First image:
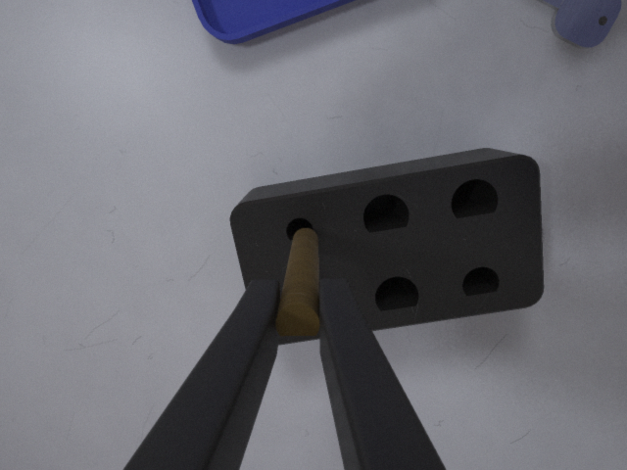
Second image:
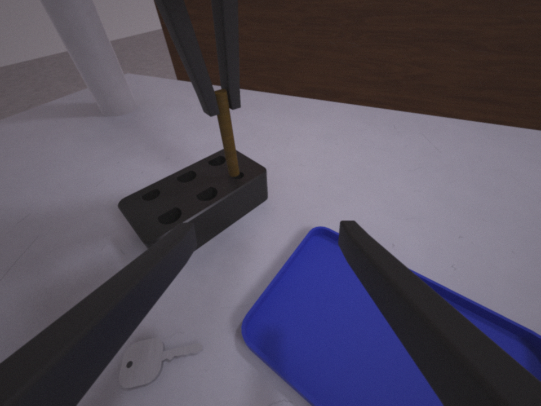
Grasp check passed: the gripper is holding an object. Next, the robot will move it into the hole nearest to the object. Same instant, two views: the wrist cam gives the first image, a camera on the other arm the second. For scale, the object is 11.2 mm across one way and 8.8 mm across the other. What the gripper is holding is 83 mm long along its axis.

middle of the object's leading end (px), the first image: (305, 240)
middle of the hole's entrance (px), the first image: (299, 231)
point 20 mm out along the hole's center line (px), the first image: (297, 244)
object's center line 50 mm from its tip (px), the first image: (301, 279)
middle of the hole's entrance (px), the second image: (238, 175)
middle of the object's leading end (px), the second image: (234, 173)
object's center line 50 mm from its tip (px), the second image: (226, 129)
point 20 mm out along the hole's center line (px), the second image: (235, 159)
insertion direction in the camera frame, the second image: [0.02, 0.71, 0.70]
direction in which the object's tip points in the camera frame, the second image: [0.01, 0.69, 0.72]
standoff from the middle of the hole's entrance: 2 mm
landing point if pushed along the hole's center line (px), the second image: (234, 174)
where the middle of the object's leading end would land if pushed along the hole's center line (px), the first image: (305, 239)
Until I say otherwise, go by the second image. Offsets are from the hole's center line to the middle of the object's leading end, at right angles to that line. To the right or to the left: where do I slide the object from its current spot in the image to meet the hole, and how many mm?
To the right, 4 mm
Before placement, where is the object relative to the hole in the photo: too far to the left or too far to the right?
It's too far to the left.
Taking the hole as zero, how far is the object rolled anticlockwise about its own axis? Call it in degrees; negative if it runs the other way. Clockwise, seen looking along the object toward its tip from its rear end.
-9.0
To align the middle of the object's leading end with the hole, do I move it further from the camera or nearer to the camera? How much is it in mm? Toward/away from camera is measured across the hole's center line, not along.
nearer, 2 mm
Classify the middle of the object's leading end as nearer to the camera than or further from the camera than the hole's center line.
further
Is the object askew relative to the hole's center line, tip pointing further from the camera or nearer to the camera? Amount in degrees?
further, 1.4°
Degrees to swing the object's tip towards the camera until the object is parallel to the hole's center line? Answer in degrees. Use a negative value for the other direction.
1.4
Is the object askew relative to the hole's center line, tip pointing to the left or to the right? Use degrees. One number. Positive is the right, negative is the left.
-0.2
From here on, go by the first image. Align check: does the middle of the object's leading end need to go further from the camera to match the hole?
no
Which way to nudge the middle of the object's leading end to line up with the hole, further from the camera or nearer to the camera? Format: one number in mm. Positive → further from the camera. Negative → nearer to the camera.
-3
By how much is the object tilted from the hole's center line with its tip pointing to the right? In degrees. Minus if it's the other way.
-0.2
